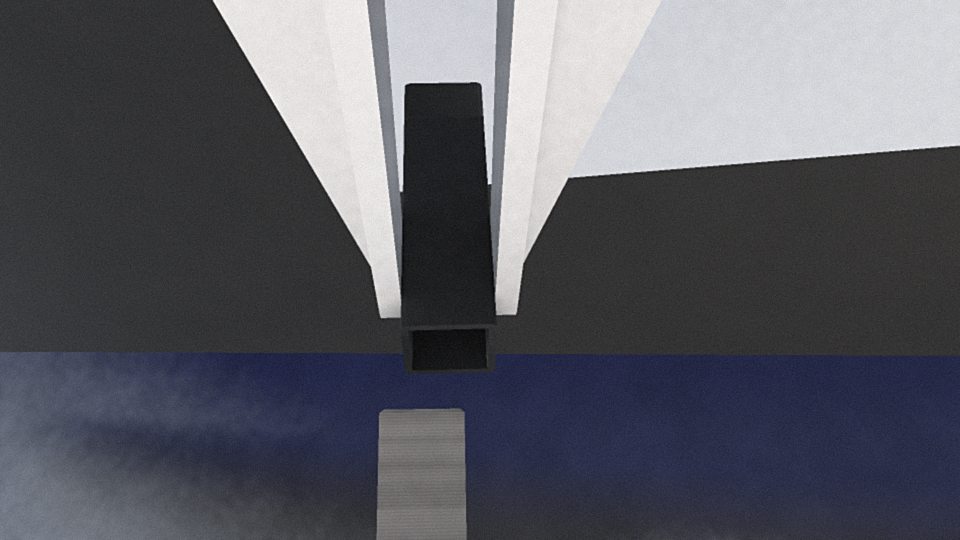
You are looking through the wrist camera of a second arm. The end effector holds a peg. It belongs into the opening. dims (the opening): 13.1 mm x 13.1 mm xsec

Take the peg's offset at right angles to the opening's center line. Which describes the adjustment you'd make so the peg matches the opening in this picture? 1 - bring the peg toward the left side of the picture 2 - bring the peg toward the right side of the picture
2
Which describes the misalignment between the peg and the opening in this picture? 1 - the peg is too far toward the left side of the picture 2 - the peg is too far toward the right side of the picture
1
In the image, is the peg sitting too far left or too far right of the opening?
Left
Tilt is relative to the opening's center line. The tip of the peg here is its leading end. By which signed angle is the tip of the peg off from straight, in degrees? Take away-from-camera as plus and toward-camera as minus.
-15°
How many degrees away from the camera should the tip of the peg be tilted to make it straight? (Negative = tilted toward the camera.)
15°
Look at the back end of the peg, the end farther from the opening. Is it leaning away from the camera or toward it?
Away
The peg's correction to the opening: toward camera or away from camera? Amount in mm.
Away from camera, 1.6 mm.
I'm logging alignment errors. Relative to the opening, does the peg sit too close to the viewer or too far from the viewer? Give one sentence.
It sits too close to the viewer.
